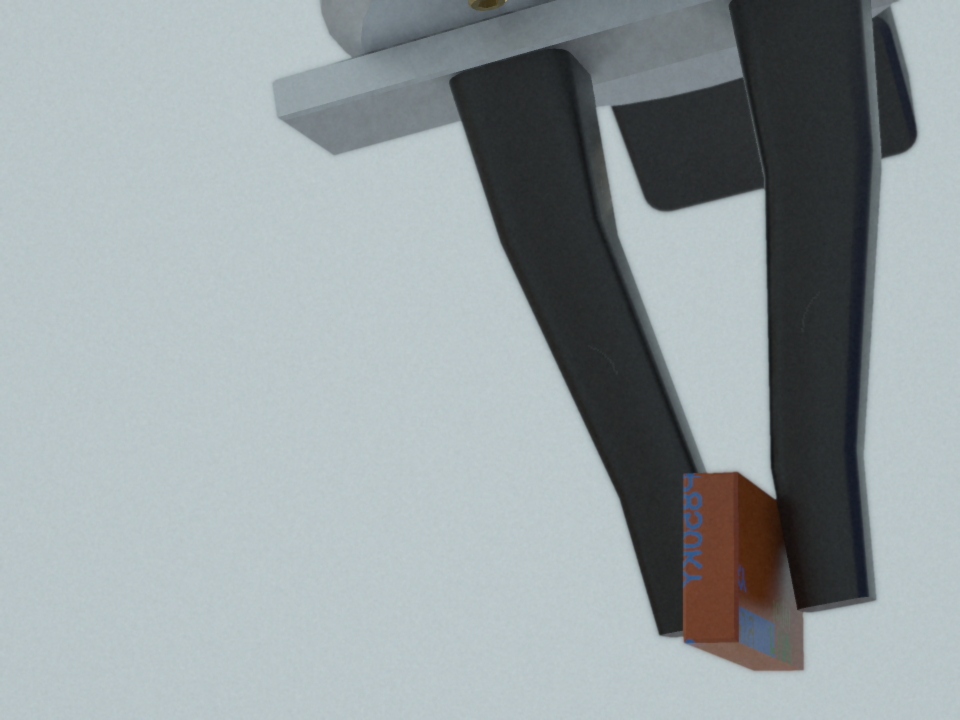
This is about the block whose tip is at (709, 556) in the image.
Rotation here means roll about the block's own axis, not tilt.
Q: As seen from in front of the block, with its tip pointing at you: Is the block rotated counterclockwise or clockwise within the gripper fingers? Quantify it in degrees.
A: clockwise, 10 degrees

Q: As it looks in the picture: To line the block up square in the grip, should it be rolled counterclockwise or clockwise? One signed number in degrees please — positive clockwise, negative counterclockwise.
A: -10

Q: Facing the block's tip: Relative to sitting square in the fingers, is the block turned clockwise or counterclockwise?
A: clockwise

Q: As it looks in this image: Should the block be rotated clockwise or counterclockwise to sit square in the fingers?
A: counterclockwise
